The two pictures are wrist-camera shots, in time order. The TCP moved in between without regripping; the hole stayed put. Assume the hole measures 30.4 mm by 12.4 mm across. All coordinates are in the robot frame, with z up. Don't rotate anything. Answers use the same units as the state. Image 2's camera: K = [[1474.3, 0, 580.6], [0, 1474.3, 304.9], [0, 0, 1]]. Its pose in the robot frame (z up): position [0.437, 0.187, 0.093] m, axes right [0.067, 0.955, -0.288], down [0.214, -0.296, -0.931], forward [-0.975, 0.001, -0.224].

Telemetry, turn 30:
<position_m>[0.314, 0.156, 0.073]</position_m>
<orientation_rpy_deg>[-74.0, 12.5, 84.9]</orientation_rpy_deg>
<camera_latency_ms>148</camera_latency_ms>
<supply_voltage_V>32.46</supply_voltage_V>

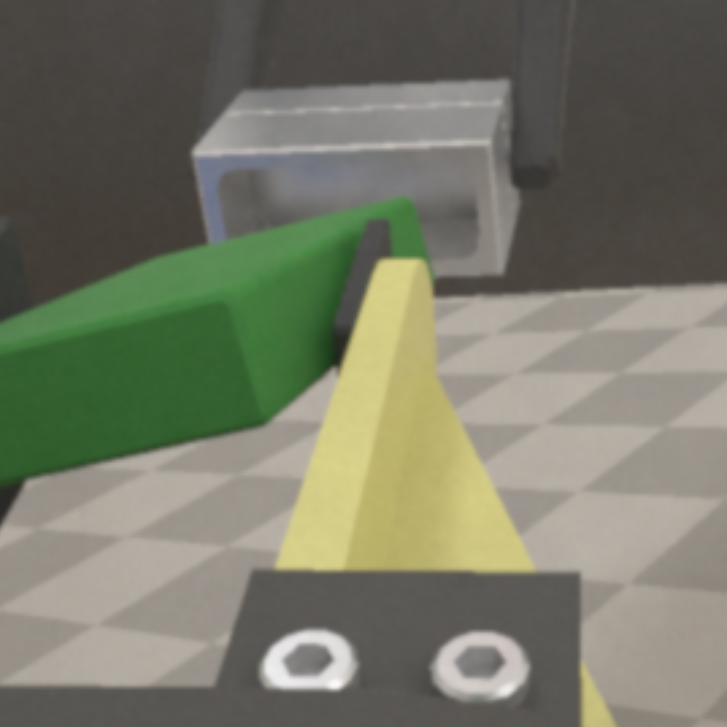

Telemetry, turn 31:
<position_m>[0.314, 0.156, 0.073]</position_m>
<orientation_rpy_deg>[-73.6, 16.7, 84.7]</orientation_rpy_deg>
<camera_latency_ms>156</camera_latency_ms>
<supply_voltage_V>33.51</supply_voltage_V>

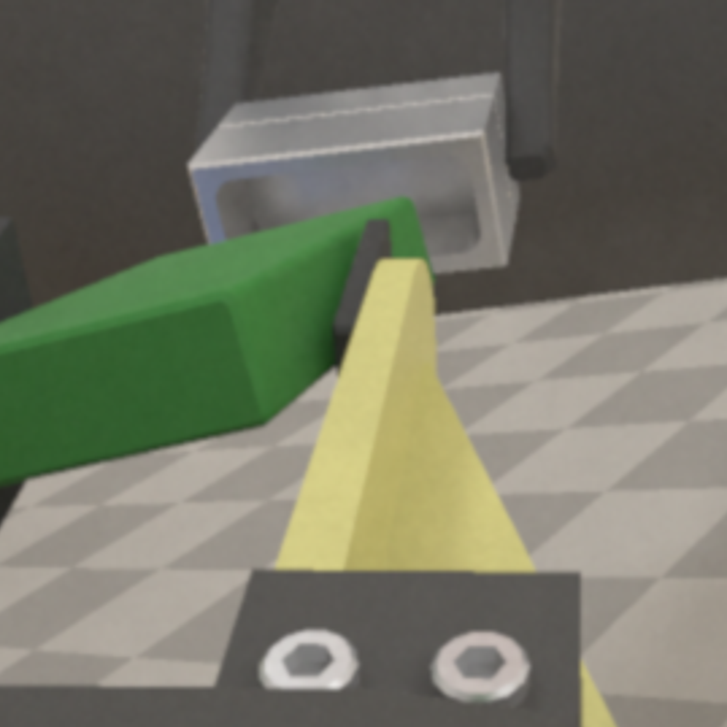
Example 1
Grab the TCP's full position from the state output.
[0.314, 0.156, 0.073]
